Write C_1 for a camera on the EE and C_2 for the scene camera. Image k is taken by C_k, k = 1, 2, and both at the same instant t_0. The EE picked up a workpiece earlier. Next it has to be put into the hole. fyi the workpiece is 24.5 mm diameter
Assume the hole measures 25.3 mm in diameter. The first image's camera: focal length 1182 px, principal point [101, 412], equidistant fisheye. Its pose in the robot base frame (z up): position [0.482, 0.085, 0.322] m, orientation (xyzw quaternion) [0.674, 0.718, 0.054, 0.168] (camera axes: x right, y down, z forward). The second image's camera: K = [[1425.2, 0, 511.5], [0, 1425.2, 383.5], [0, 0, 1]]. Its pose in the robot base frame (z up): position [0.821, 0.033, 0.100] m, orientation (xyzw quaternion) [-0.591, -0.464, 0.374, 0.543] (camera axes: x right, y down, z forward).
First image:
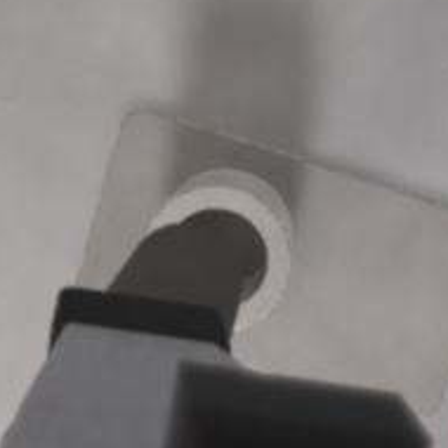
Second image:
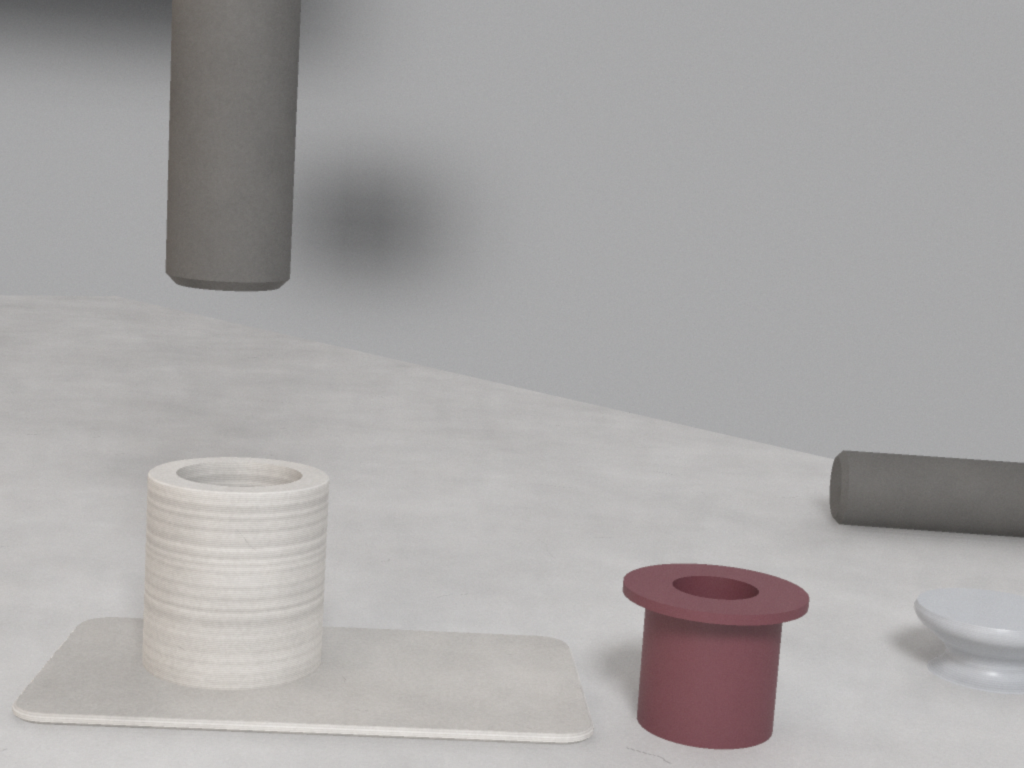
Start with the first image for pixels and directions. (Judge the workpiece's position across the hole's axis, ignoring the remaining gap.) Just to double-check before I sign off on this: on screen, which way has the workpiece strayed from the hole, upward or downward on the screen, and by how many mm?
Upward, 3.0 mm

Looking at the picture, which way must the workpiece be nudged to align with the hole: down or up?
Down

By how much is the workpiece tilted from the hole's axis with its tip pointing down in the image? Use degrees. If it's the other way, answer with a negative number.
-2

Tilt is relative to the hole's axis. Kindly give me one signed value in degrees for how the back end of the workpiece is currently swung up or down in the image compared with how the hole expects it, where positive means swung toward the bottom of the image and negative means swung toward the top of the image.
+2°

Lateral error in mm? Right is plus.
-3.3 mm

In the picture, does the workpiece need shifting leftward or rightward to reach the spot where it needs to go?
It needs shifting rightward.
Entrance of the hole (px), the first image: [216, 259]
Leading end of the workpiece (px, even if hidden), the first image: [186, 277]
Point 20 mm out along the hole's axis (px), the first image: [209, 275]
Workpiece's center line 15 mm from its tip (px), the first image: [178, 295]
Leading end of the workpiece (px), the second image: [228, 285]
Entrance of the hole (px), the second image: [239, 473]
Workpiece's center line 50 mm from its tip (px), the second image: [236, 29]
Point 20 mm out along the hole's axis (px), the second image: [243, 376]
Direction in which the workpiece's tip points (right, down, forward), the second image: [-0.07, 0.98, 0.17]
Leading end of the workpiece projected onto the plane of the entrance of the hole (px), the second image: [221, 470]
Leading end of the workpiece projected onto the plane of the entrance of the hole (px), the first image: [202, 247]
